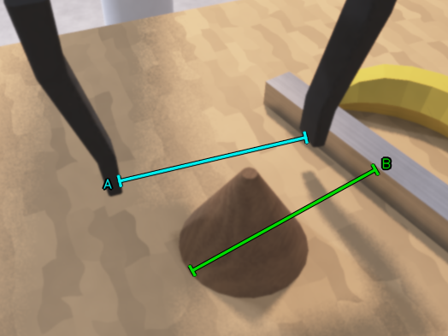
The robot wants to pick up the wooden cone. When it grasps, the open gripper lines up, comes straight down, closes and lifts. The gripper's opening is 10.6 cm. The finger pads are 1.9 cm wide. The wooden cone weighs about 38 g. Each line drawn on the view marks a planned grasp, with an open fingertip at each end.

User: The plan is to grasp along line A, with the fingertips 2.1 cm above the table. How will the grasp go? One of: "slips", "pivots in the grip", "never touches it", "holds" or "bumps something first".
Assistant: never touches it
